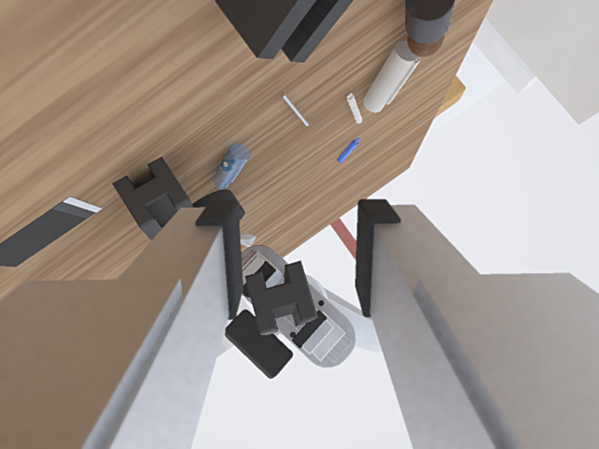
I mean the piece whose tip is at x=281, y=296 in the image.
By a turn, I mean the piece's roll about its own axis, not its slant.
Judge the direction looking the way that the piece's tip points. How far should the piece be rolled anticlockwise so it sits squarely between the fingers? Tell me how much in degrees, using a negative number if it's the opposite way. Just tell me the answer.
-31
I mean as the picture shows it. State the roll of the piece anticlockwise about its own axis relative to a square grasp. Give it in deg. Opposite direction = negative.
-31
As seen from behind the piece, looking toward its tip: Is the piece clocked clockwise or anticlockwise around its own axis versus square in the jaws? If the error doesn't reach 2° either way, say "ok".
Anticlockwise
